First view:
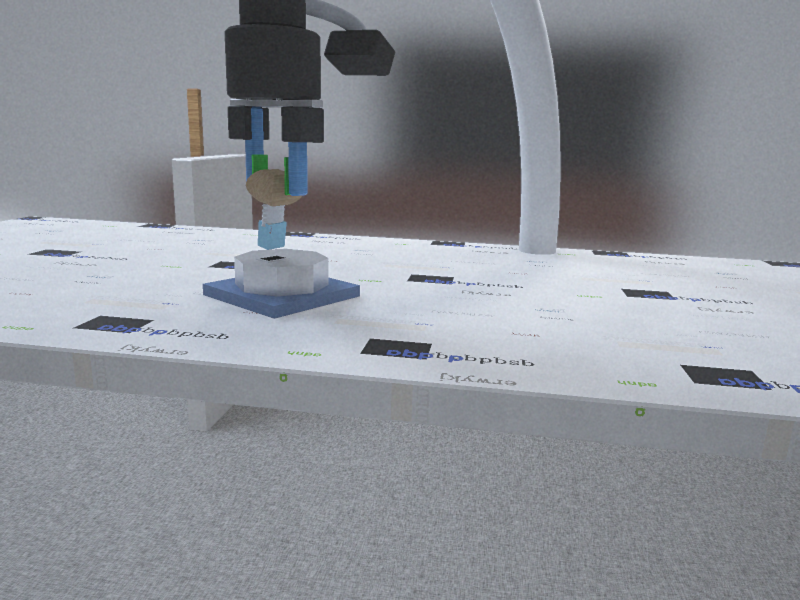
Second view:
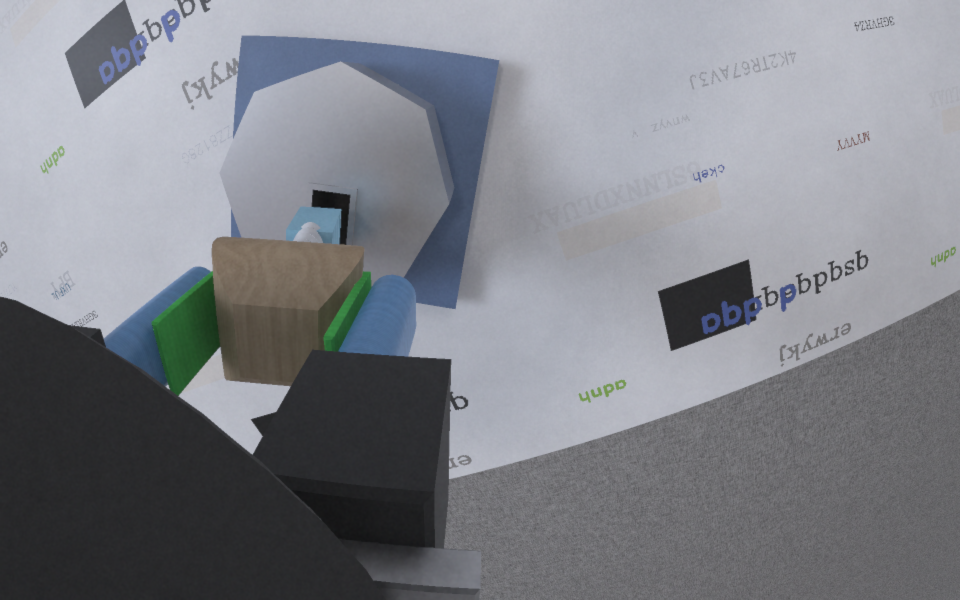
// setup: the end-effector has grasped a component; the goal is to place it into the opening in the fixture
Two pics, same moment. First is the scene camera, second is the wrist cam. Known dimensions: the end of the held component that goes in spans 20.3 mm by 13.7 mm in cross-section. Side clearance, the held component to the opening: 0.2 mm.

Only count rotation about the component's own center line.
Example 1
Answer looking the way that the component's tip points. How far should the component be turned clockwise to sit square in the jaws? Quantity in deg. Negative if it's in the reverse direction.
-6
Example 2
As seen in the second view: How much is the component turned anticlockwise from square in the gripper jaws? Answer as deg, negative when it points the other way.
-6
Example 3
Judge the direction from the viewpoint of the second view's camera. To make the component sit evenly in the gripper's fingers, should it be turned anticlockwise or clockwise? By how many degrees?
Anticlockwise, 6 deg
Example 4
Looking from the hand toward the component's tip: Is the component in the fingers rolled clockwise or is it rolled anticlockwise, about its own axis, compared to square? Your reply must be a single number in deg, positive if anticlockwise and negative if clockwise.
-6
